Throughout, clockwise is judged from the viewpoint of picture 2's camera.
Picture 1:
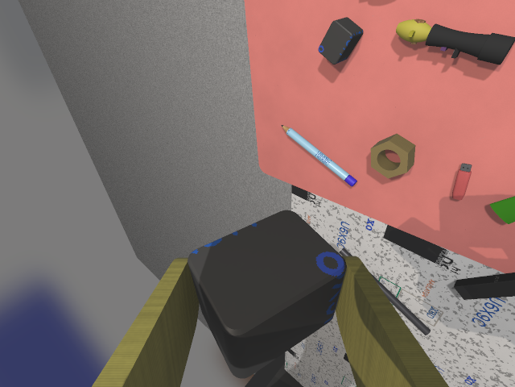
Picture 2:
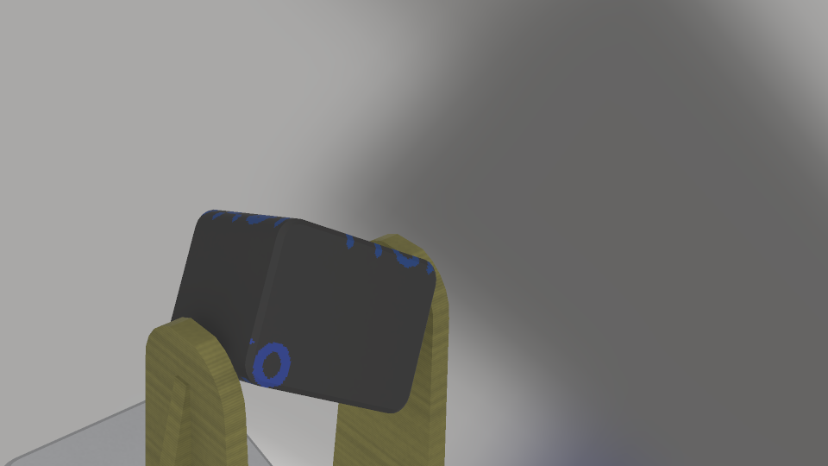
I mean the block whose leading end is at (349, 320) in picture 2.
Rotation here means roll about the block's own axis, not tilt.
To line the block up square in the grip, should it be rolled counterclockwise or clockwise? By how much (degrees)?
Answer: 32° counterclockwise
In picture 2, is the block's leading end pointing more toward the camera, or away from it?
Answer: toward
